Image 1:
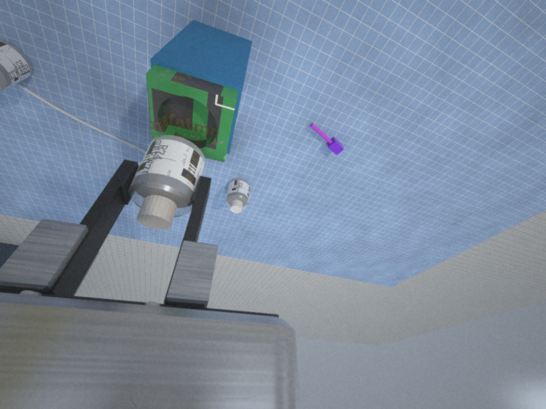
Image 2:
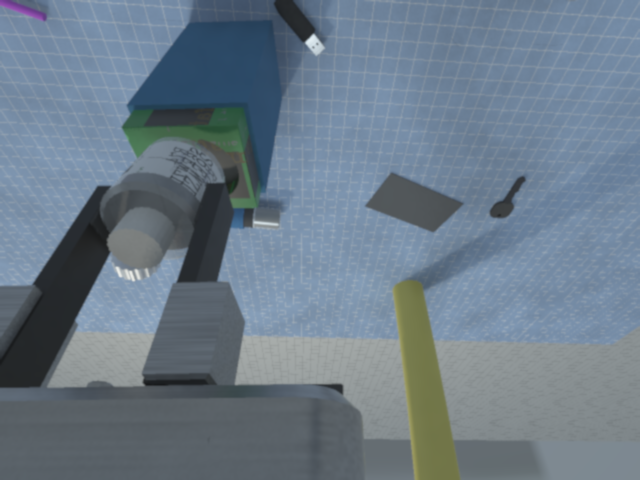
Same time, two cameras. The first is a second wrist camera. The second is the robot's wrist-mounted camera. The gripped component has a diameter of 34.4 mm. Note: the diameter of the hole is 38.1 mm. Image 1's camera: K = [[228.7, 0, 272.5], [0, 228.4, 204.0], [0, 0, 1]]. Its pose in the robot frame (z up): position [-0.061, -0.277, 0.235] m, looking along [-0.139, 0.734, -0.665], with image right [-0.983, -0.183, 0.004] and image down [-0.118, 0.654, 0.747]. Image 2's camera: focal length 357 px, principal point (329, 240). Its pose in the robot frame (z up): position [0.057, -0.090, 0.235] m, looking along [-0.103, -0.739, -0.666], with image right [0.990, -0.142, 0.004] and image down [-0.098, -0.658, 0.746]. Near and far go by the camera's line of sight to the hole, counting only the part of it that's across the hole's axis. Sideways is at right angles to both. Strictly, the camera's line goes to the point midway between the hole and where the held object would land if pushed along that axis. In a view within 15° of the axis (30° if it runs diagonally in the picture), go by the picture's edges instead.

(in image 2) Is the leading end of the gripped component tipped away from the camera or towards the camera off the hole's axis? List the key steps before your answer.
If it were straight, the gripped component would be seen about 42° from end-on
It's seen about 35° from end-on
Its back end leans 42 - 35 = 7° towards the camera, so its leading end points away from the camera
Final answer: Away
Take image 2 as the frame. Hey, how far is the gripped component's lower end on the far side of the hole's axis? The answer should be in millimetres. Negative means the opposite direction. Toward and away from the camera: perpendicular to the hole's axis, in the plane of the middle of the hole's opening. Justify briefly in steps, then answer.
Image 2: leading end at (185, 172), hole at (199, 171)
Image 1: leading end at (179, 153), hole at (188, 124)
Let g be the gap along the axis, d the offset away from image 2's camera, and s the offset to the right in image 2
s ≈ -5.4 mm
In image 2 it looks 2.8 mm out along the axis: 0.66 g + 0.75 d + 0.02 s = 2.8
In image 1 it looks 19.4 mm out along the axis: 0.56 g - 0.8 d - 0.21 s = 19.4
Solving: g = 16.9 mm, d = -11.0 mm
Final answer: -11.0
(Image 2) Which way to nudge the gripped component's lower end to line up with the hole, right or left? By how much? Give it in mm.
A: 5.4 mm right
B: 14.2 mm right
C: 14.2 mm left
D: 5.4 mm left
A
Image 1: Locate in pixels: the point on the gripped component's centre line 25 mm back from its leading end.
(168, 183)
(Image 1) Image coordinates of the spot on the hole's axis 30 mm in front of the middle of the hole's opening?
(175, 151)
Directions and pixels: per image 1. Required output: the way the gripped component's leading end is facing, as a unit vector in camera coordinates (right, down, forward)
[0.04, -0.84, 0.54]
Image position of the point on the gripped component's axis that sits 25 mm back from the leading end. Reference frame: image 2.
(165, 204)
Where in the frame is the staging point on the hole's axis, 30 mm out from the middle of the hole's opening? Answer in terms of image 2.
(183, 214)
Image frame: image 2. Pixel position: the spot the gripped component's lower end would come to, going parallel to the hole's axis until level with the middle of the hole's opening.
(195, 150)
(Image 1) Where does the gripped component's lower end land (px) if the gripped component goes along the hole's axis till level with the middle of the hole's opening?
(185, 139)
